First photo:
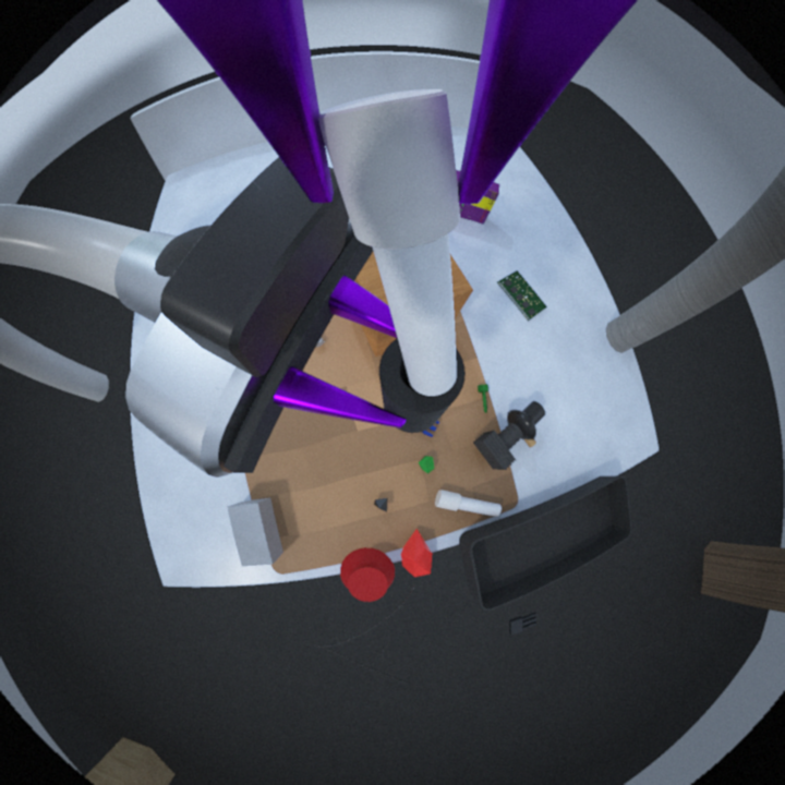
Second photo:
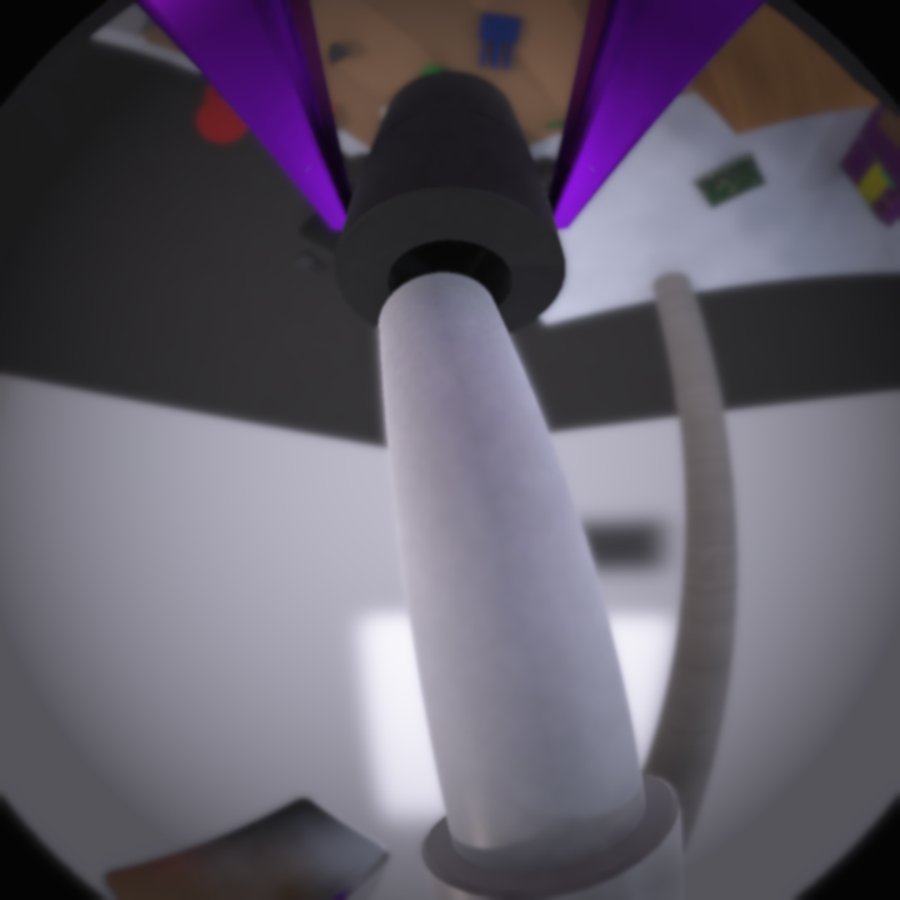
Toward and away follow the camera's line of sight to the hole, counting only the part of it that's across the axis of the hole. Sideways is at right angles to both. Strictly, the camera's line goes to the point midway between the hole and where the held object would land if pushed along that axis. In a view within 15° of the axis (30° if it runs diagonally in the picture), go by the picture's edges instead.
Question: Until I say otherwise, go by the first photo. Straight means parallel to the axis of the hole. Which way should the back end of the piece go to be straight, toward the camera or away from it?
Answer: Toward the camera, by 11°.
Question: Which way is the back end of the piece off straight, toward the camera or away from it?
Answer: Away from the camera, by 11°.
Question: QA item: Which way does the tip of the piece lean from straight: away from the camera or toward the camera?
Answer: The tip leans 11° toward the camera.
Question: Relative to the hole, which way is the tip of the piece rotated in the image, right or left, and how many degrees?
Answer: Right, 16 degrees
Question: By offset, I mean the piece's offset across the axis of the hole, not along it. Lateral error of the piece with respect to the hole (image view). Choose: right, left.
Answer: Right
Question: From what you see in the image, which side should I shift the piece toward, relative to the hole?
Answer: The left
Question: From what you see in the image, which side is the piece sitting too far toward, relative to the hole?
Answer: The right
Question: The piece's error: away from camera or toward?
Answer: Toward the camera.
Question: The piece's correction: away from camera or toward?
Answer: Away from the camera.
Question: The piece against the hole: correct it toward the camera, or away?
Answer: away
